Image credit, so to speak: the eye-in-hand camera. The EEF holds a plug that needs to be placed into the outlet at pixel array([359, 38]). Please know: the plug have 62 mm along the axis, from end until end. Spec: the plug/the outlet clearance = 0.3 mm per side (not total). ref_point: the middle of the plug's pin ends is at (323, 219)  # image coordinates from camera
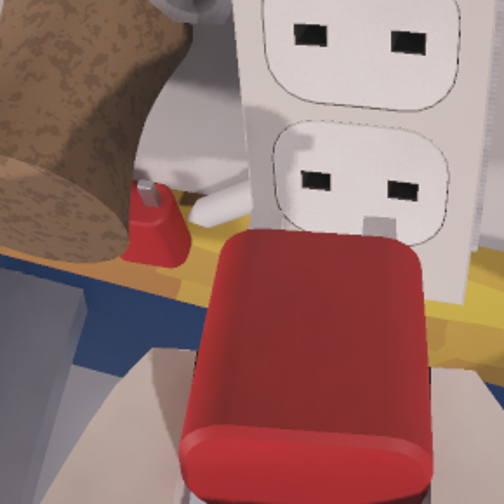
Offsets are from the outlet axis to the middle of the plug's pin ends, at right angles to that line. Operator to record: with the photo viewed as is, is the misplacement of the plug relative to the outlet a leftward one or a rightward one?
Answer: Rightward
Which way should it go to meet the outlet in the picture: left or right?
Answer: Left
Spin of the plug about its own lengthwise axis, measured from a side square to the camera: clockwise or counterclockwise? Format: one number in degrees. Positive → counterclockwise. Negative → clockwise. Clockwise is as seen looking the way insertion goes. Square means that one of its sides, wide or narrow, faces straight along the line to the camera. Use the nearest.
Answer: 0
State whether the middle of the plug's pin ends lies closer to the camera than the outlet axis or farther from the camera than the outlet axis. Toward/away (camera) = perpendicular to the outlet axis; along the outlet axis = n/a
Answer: Farther
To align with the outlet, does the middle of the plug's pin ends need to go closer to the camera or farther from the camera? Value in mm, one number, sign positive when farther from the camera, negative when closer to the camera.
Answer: -21
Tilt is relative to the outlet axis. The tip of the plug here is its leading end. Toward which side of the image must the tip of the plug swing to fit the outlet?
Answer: Right
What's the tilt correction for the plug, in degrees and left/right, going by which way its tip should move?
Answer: 10° right
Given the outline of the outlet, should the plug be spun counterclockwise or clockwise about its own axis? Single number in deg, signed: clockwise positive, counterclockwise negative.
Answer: -4
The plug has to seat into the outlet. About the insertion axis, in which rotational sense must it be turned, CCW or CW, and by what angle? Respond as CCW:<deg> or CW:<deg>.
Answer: CCW:4
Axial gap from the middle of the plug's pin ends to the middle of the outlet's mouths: 39 mm
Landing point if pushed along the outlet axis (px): (359, 125)
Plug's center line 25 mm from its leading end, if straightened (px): (291, 302)
